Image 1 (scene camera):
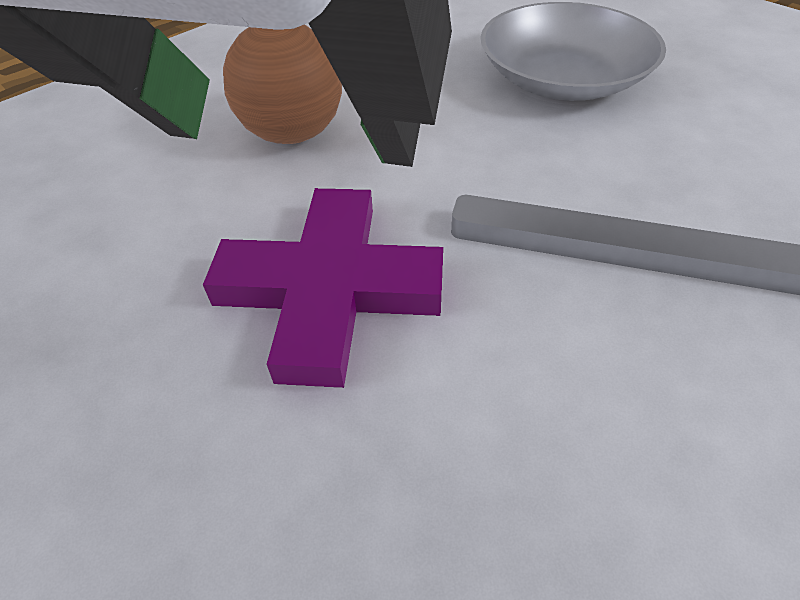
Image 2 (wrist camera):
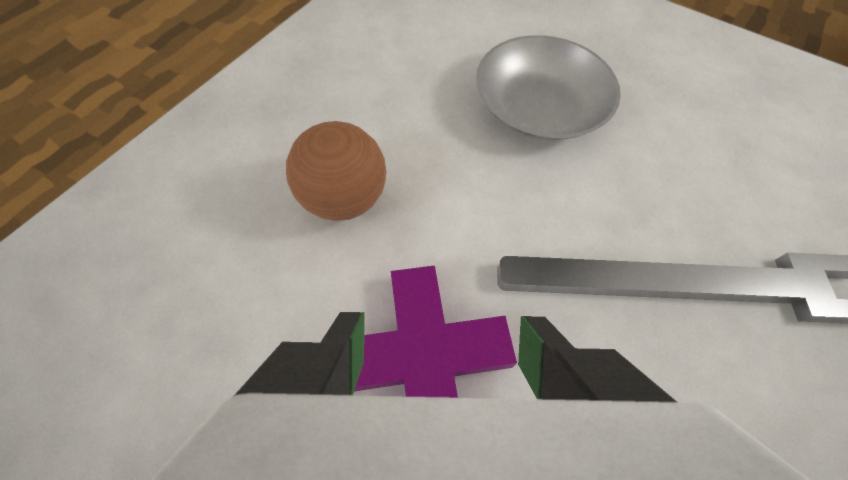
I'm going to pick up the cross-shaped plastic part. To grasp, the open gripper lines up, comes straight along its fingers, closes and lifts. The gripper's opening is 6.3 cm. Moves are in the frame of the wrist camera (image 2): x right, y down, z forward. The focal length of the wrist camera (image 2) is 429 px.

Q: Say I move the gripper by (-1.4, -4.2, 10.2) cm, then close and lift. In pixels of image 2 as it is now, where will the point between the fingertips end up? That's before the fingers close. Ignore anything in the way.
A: (413, 237)

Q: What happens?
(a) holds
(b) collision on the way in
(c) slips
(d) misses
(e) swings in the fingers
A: d

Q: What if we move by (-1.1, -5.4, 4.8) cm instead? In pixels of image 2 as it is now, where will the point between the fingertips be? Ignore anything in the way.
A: (417, 213)

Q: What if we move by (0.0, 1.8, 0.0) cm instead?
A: (442, 382)

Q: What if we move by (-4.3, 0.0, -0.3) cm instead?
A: (334, 340)

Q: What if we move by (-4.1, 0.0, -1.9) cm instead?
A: (331, 350)

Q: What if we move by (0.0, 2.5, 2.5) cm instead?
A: (439, 379)

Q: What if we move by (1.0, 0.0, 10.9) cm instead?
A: (450, 300)

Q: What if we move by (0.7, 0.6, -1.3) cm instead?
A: (463, 363)
